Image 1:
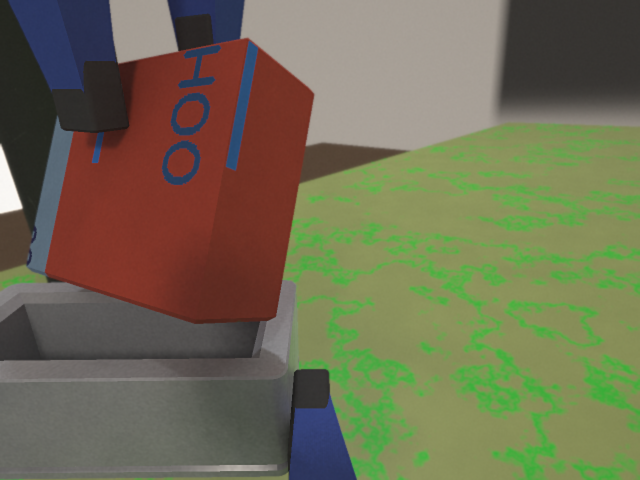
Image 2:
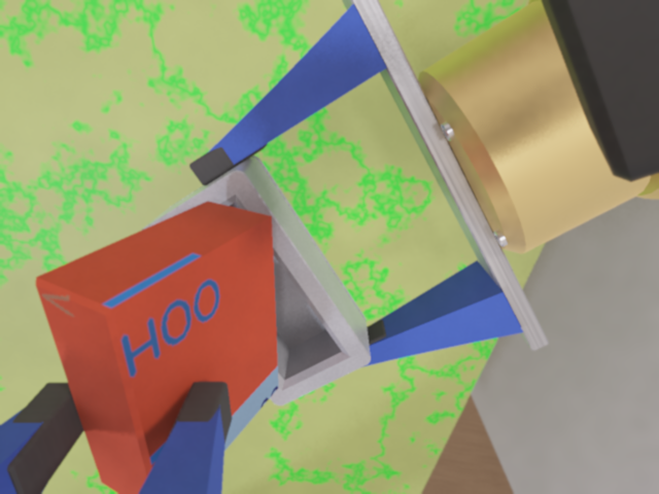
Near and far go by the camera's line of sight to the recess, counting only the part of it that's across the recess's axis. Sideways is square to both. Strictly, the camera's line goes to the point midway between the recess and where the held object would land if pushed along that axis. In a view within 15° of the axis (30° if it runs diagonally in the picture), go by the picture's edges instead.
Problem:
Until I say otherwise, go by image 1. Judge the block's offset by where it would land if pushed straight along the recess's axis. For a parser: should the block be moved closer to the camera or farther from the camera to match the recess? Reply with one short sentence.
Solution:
It should be moved farther from the camera.
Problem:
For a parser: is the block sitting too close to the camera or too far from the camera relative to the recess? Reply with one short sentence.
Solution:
It is too close to the camera.
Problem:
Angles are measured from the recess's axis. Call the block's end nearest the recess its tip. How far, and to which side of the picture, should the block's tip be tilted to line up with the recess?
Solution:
21° to the right
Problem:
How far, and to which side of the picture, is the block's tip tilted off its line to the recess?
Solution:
21° to the left
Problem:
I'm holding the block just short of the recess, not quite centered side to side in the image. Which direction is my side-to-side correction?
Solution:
Leftward.
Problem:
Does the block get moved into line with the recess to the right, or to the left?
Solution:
left
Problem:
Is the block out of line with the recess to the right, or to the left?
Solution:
right
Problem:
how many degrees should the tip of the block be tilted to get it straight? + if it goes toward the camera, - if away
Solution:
-18°
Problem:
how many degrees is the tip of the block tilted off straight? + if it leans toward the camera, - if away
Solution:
+18°
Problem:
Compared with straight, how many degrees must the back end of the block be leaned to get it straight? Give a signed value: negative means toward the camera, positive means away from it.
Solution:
-18°
